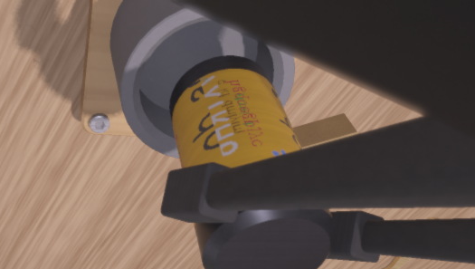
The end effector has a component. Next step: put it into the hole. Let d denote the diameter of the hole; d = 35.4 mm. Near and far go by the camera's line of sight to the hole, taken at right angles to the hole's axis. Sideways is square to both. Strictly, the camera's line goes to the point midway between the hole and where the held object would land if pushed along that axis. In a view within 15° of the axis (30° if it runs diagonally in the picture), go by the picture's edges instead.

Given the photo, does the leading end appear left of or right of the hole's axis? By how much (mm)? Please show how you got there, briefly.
Leading end at [219, 97], hole at [209, 90]
Gap along the axis ≈ 4.4 mm
Pushed straight in, it lands at [215, 88]
Its miss has a component of 6.6 px right
Scale that way ≈ 3.97 px/mm
Offset = 6.6 / 3.97 = 1.7 mm
Answer: right, 1.7 mm
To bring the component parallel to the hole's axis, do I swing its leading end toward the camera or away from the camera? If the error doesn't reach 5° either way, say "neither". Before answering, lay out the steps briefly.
Leading end at [219, 97]
50 mm back along its center line: [270, 251]
If it were straight, that would be at [283, 242]
The difference has a component of 3.9 px away from the camera
At about 3.31 px/mm, that's 3.9 / 3.31 = 1.2 mm
Its back end leans asin(1.2 / 50) = 1° that way, so its leading end points toward the camera
Answer: neither
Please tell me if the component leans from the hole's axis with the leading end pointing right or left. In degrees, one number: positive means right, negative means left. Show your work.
Leading end at [219, 97]
50 mm back along its center line: [270, 251]
If it were straight, that would be at [283, 242]
The difference has a component of 16.1 px left
At about 5.41 px/mm, that's 16.1 / 5.41 = 3.0 mm
Its back end leans asin(3.0 / 50) = 3° that way, so its leading end points right
Answer: +3
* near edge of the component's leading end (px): [204, 63]
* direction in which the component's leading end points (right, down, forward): [-0.12, -0.73, 0.67]
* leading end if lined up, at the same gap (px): [213, 99]
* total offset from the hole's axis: 1.7 mm
